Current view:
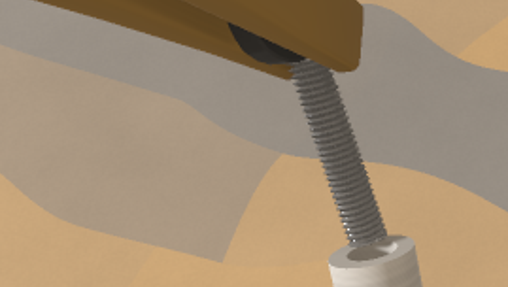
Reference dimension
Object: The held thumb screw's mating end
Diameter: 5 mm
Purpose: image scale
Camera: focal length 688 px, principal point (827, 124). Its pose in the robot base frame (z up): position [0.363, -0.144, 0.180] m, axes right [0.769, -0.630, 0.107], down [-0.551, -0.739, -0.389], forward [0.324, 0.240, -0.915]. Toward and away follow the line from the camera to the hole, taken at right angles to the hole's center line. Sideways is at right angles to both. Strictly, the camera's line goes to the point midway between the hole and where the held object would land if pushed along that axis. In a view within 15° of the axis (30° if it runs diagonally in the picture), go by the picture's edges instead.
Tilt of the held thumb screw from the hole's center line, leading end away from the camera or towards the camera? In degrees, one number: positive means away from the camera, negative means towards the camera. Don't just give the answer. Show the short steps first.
If it were straight, the held thumb screw would be seen about 69° from end-on
It's seen about 74° from end-on
Its rear end leans 74 - 69 = 5° away from the camera, so its leading end points towards the camera
=> -5
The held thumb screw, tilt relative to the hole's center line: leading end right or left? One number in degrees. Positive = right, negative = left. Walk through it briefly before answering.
Leading end at (369, 240)
20 mm back along its center line: (324, 108)
If it were straight, that would be at (341, 107)
The difference has a component of 17.7 px left
At about 8.92 px/mm, that's 17.7 / 8.92 = 2.0 mm
Its rear end leans asin(2.0 / 20) = 6° that way, so its leading end points right
=> 6
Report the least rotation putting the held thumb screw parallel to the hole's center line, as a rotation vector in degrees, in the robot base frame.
[4, 3, -6]
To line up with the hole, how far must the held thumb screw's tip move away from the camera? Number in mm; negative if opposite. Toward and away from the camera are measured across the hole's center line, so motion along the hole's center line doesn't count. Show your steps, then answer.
Leading end at (369, 240), hole at (372, 251)
Gap along the axis ≈ 0.4 mm
Pushed straight in, it lands at (369, 242)
Its miss has a component of 8.5 px away from the camera
Scale that way ≈ 2.61 px/mm
Offset = 8.5 / 2.61 = 3.3 mm
=> -3.3
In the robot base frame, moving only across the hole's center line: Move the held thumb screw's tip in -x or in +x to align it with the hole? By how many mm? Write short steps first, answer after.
Move right ≈ 0.2 mm, along [0.90, -0.25, -0.37]
Move away from the camera ≈ -3.3 mm, along [-0.08, 0.73, -0.68]
x: 0.2 × 0.9 + -3.3 × -0.08 = 0.4 mm
=> +x, 0.4 mm
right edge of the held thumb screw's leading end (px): (388, 234)
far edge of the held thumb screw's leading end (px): (368, 235)
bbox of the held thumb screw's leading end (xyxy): [349, 233, 388, 248]
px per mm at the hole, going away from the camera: 2.7
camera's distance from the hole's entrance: 11.8 cm
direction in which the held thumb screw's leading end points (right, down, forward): [0.13, 0.95, 0.27]
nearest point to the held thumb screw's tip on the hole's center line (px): (371, 248)
